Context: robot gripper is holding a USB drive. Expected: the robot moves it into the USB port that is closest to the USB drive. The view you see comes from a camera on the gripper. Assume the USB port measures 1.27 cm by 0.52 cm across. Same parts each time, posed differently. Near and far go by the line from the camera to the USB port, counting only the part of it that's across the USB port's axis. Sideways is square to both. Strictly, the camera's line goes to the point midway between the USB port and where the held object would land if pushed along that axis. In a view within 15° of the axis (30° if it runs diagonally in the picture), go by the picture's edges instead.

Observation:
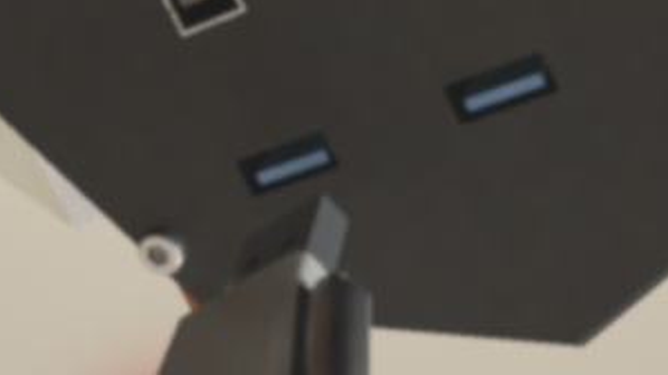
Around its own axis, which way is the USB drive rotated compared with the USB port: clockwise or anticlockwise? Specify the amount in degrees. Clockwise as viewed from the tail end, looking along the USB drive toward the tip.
12° anticlockwise

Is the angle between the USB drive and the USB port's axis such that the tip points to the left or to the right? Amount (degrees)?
6° left

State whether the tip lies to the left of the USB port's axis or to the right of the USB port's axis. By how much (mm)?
4.3 mm right

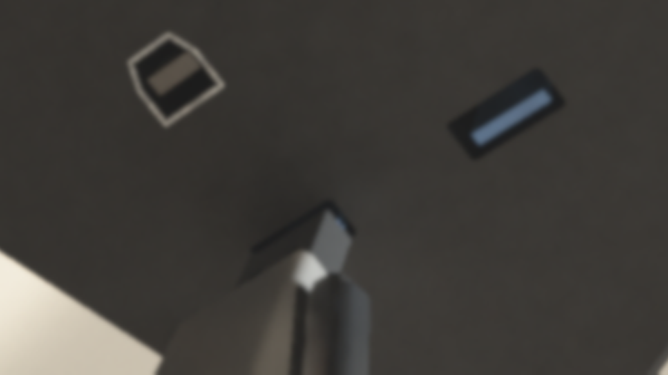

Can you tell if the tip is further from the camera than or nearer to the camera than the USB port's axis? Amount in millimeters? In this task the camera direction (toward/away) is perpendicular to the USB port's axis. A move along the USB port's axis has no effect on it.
0.0 mm

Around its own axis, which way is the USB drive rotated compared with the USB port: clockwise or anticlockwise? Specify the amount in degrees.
0°

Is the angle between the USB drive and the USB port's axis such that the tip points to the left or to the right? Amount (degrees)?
0°

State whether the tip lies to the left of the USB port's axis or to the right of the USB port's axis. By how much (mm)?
0.0 mm

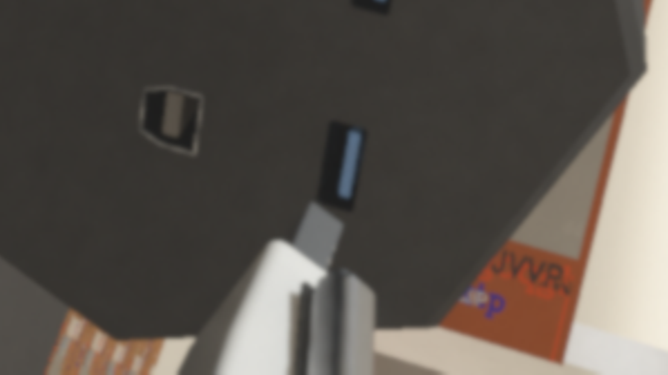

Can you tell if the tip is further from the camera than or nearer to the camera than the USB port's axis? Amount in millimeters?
2.6 mm nearer

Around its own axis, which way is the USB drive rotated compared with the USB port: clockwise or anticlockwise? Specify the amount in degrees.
24° clockwise

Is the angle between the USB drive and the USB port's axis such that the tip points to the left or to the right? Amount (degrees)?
1° left

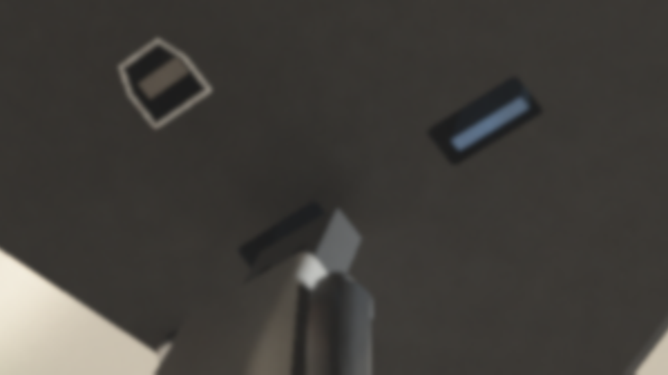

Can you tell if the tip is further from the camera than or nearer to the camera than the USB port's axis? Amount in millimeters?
4.2 mm nearer

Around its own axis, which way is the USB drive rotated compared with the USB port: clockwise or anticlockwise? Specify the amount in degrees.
0°

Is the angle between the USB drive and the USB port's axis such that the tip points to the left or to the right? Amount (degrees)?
2° right

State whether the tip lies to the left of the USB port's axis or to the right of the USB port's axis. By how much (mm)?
2.4 mm right

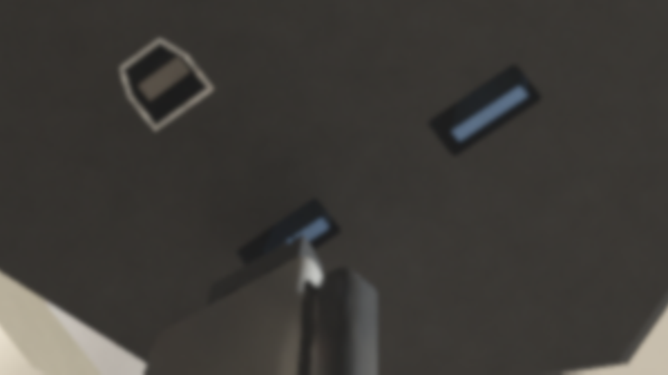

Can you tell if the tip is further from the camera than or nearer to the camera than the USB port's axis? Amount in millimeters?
1.4 mm further

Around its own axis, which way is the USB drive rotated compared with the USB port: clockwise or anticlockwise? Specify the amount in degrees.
9° clockwise

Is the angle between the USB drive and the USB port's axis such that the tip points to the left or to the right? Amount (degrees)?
5° left

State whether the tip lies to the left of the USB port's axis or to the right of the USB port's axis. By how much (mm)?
0.8 mm left

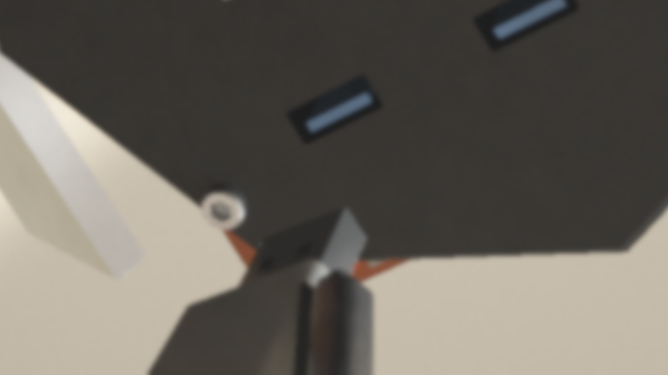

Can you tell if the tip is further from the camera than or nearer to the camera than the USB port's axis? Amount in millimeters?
2.3 mm further

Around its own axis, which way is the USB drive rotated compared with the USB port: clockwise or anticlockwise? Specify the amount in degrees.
0°

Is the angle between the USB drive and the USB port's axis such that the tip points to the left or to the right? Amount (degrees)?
3° right

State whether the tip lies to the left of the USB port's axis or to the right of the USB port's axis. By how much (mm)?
3.8 mm right
